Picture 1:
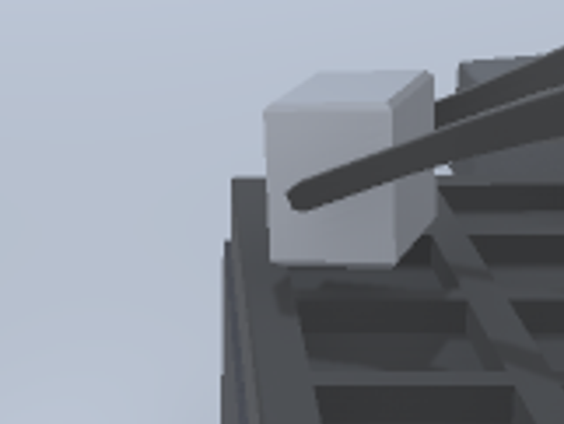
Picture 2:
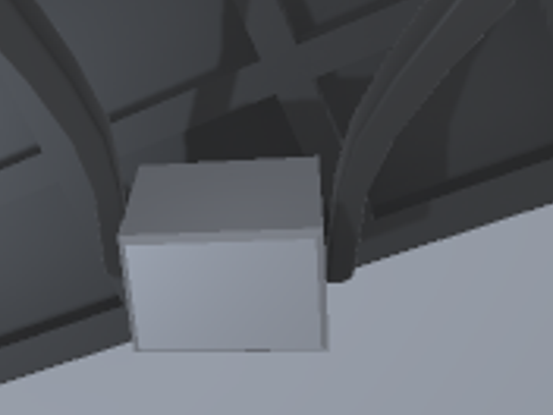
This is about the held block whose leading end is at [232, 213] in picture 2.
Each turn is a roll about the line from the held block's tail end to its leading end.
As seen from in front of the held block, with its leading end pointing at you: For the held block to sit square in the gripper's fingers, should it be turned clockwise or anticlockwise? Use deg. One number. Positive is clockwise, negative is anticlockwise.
-5
